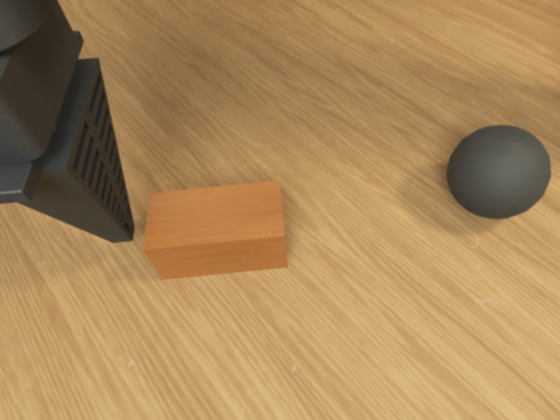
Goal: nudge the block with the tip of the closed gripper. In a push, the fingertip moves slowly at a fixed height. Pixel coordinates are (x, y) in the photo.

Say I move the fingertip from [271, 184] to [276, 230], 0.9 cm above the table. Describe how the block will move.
It slides, and turns clockwise by about 30° (seen from above).
